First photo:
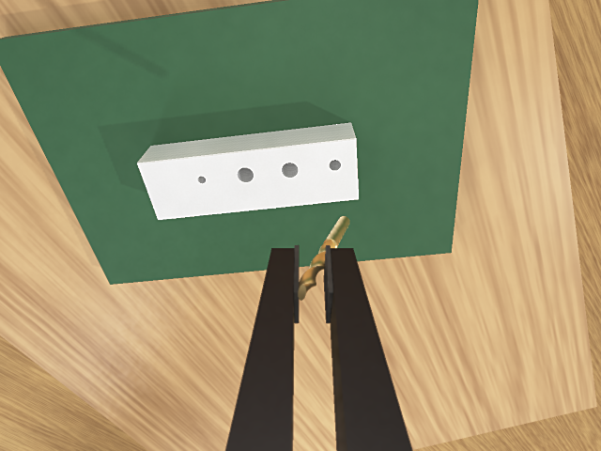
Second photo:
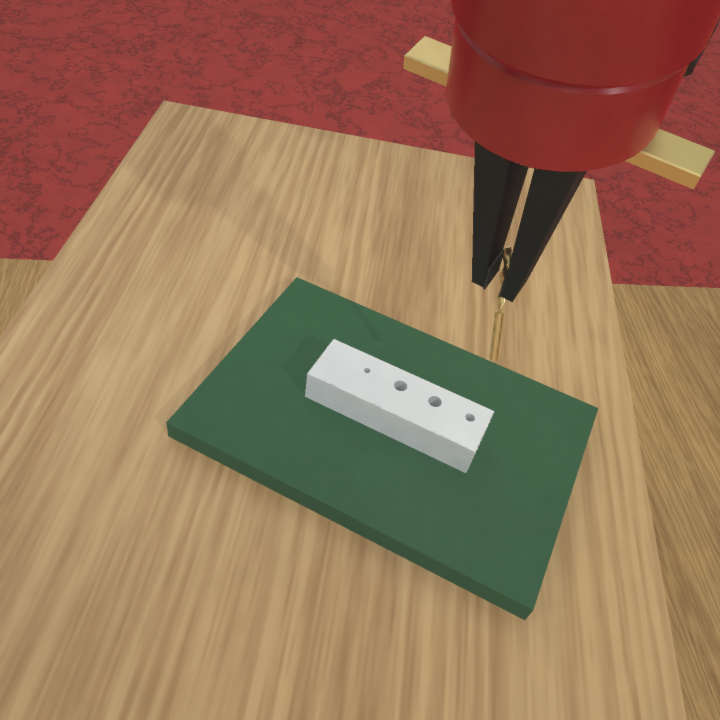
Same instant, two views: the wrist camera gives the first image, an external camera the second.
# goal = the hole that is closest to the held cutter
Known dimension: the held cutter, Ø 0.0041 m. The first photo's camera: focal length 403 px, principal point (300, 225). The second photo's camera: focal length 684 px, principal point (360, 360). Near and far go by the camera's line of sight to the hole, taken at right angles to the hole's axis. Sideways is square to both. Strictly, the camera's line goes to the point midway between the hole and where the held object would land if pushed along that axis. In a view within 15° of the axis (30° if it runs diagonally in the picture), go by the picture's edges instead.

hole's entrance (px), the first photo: (334, 165)
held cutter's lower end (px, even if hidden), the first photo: (344, 221)
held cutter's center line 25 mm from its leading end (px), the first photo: (329, 245)
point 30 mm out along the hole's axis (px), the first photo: (340, 198)
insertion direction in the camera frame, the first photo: [0.00, -0.55, 0.84]
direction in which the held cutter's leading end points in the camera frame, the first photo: [0.27, -0.29, 0.92]
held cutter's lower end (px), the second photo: (493, 359)
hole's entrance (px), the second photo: (470, 417)
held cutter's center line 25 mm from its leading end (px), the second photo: (499, 311)
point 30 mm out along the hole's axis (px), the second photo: (484, 381)
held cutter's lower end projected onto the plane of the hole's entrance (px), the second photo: (470, 417)
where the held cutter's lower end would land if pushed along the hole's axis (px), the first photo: (334, 165)
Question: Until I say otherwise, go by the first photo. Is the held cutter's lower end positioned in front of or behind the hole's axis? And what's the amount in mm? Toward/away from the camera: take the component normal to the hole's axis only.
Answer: 0 mm
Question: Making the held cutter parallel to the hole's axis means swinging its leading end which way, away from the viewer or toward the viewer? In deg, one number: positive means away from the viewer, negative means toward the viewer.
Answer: -18
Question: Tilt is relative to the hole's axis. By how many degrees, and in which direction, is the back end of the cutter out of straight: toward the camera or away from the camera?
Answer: 18°, toward the camera
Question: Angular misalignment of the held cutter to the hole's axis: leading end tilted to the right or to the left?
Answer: right
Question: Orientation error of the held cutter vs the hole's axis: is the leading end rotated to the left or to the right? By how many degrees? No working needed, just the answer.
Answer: 12 degrees right
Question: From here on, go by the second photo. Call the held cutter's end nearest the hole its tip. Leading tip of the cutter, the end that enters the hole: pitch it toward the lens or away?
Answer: Away
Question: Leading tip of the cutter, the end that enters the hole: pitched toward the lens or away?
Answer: Toward the lens
